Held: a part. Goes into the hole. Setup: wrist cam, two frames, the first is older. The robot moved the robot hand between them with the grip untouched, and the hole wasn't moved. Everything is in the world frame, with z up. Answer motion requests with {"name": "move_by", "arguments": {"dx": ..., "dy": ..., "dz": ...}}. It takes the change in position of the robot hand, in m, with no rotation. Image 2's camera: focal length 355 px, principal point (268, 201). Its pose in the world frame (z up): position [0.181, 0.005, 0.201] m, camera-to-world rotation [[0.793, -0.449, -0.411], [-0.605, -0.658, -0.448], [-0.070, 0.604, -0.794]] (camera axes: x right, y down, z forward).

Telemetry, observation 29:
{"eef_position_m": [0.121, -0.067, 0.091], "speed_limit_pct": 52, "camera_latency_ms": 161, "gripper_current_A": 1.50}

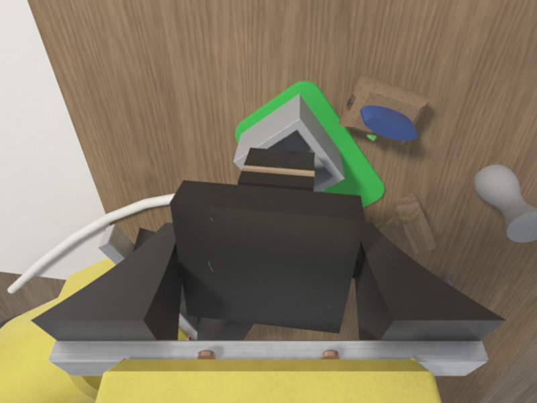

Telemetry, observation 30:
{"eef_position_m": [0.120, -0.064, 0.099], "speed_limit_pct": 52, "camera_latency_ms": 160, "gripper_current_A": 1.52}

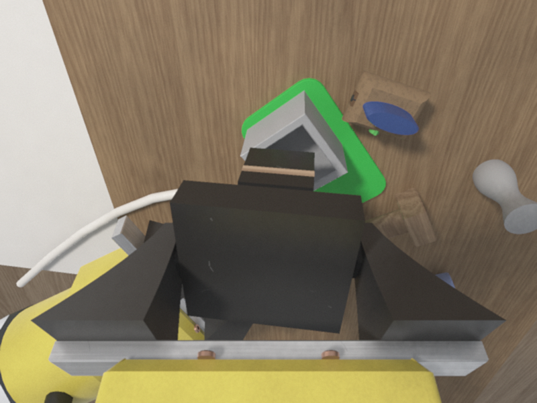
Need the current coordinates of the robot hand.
[0.120, -0.064, 0.099]

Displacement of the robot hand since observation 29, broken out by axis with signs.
[-0.001, 0.003, 0.008]

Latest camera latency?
160 ms
